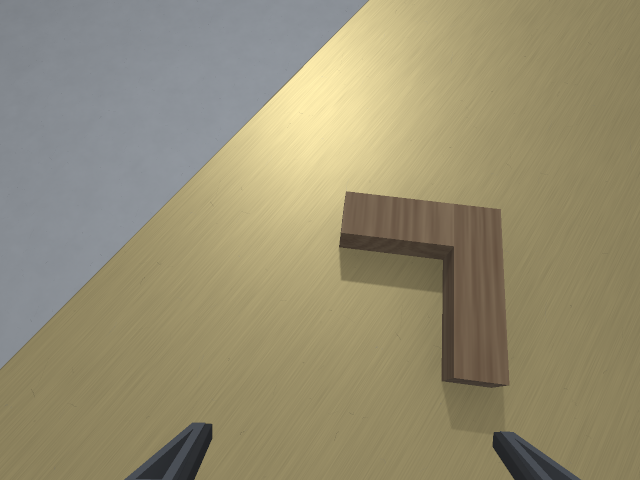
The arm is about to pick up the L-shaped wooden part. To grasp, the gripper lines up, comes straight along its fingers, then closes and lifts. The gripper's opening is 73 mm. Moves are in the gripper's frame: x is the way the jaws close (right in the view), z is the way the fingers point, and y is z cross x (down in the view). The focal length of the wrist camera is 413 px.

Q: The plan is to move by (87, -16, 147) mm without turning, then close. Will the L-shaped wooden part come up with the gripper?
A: Yes.

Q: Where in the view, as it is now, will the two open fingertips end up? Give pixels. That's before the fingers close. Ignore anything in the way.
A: (419, 269) and (538, 273)

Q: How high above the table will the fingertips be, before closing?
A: 21 mm
